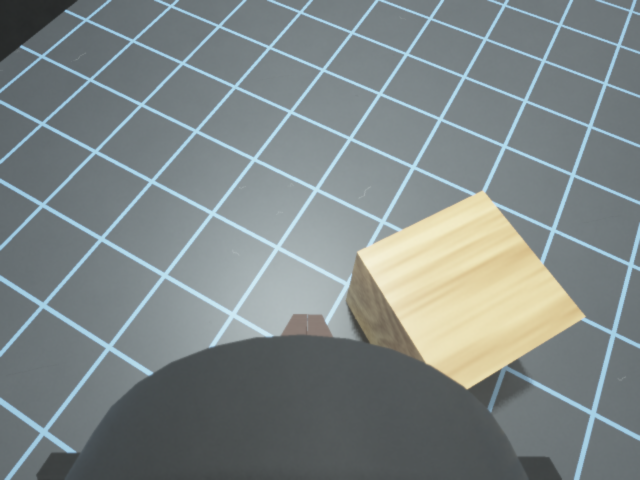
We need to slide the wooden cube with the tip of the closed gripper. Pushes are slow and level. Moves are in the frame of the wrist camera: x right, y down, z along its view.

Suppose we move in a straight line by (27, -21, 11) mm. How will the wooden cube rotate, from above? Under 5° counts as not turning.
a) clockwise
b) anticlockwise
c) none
a

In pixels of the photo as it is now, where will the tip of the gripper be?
(385, 265)

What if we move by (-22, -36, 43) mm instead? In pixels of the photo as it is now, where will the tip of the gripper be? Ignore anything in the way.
(258, 226)

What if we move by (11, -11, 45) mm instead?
(336, 283)
